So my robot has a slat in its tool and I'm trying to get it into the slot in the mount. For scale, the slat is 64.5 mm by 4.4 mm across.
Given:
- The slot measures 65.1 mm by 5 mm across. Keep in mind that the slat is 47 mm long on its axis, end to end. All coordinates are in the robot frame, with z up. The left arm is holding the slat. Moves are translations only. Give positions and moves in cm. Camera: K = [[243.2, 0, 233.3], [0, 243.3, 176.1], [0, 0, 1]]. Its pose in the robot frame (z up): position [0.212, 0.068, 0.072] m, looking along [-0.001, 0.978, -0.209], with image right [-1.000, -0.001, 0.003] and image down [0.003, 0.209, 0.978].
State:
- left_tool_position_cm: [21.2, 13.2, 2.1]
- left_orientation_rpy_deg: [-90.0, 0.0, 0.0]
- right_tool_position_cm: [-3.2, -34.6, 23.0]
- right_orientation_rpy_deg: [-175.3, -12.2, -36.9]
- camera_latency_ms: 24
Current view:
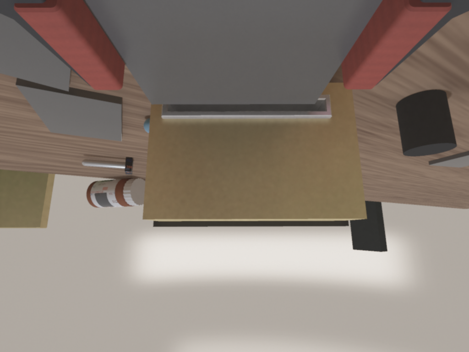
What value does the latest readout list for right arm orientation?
[-175.3, -12.2, -36.9]

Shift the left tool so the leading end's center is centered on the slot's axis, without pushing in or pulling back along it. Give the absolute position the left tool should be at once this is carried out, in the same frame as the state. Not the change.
[20.7, 13.2, 2.1]
